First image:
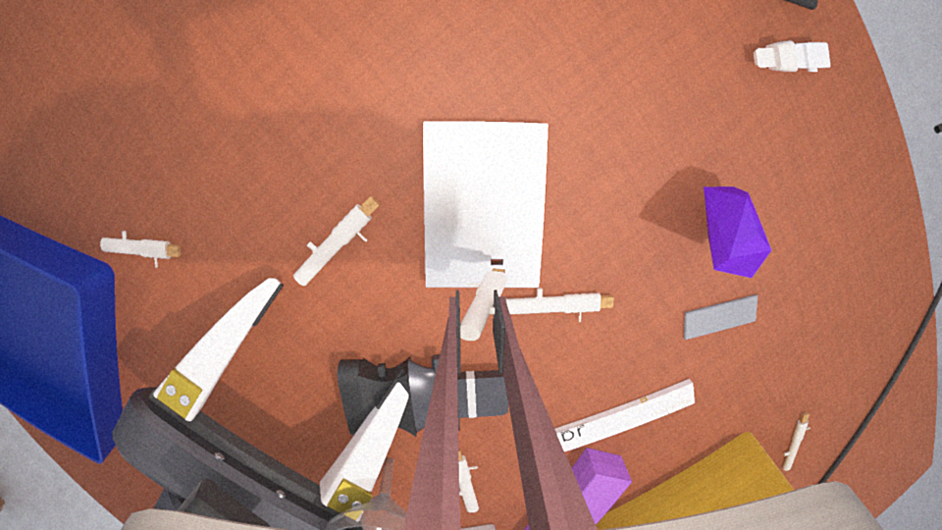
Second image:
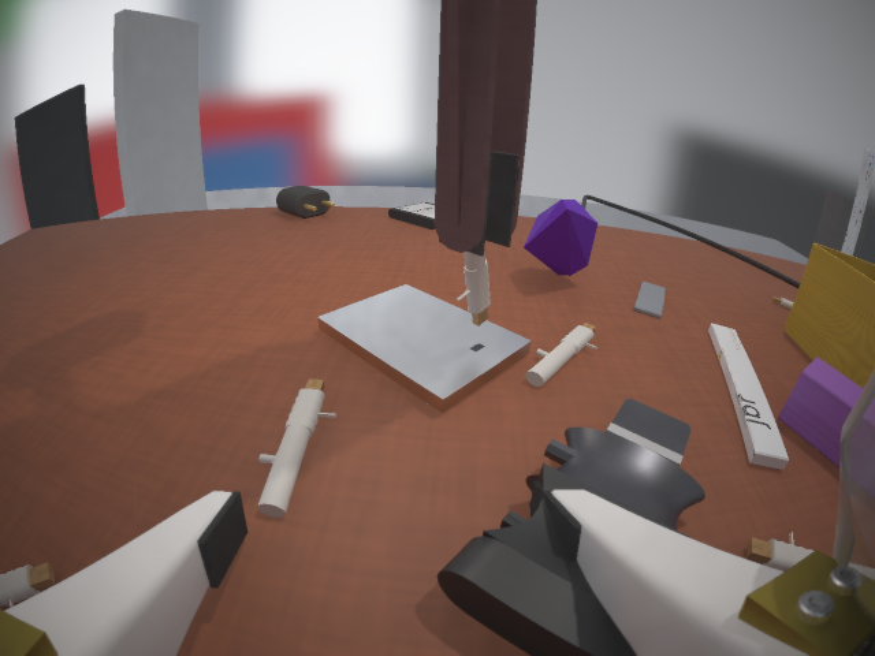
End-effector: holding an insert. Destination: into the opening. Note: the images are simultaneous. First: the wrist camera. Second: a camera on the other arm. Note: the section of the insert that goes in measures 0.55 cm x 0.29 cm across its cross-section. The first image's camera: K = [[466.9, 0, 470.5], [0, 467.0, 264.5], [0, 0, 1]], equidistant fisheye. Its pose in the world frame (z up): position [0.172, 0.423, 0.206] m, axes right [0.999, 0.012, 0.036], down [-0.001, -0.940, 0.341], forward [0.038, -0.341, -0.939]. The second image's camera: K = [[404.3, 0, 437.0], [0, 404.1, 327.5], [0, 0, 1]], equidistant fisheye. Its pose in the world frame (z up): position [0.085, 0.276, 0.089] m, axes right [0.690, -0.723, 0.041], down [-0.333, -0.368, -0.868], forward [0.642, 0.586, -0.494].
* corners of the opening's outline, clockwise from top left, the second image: (469, 348), (479, 342), (485, 346), (475, 351)
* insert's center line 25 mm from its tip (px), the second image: (475, 264)

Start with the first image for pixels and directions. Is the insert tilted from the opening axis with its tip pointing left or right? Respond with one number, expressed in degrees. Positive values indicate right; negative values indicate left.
15

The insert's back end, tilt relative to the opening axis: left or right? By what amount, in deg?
left, 15°

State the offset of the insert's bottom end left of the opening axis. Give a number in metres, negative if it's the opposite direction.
0.000
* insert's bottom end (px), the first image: (499, 271)
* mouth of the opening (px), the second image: (477, 347)
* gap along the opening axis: 0.011 m
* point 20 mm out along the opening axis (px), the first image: (501, 278)
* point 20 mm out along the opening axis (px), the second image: (482, 300)
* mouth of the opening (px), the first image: (496, 262)
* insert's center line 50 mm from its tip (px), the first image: (472, 325)
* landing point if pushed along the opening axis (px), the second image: (477, 347)
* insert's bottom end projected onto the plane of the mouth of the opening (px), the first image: (496, 262)
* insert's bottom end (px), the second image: (480, 321)
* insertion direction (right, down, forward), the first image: [-0.04, -0.34, 0.94]
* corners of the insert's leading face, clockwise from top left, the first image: (493, 267), (505, 268), (505, 275), (492, 273)

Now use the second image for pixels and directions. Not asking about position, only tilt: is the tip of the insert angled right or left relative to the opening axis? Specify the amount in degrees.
right, 8°

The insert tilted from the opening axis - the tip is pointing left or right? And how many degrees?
right, 8°
